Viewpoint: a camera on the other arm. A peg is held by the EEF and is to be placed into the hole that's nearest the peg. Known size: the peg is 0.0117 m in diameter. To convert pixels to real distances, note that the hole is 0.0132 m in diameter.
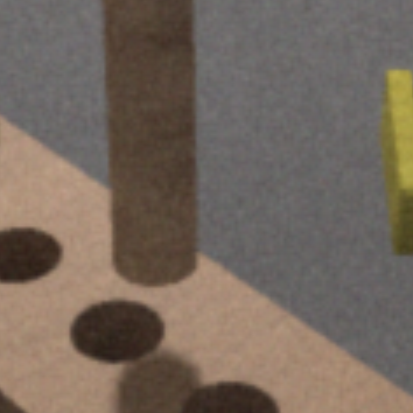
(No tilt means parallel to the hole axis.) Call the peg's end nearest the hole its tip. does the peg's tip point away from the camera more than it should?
no
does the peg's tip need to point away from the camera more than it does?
yes
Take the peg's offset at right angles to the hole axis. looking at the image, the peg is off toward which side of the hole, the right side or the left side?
the right side
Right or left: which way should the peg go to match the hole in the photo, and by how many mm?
Left, 5.6 mm
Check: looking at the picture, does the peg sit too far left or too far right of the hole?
Too far right
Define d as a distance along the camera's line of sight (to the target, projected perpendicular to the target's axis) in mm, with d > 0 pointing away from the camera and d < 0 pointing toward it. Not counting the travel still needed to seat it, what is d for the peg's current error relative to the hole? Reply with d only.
3.6
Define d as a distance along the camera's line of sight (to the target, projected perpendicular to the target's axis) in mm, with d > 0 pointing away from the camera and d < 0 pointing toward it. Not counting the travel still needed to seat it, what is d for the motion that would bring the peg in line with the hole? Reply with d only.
-3.6
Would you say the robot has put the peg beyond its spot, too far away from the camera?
Yes
